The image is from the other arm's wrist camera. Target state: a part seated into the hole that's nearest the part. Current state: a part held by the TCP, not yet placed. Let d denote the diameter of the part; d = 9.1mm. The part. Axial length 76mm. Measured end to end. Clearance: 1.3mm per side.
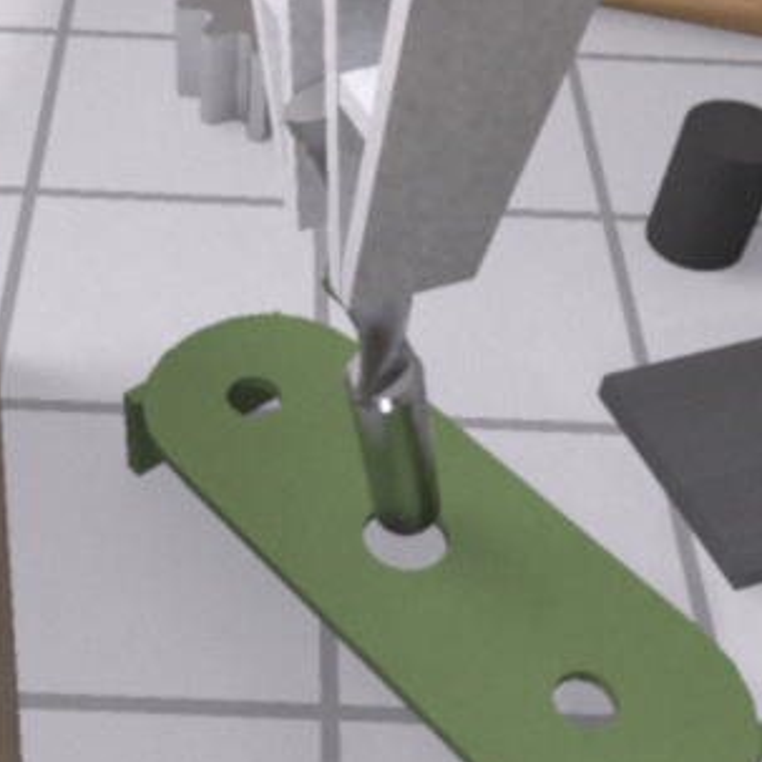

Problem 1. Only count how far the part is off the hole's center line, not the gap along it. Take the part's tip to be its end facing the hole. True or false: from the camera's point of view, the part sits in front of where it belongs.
False
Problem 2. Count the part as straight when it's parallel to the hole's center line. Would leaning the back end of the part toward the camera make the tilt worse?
Yes
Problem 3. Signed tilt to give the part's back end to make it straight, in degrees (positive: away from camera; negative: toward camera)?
+15°
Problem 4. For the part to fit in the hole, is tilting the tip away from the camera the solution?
No
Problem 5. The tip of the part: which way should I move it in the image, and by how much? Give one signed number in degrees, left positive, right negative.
10°
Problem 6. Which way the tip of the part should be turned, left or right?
It should be turned to the left.
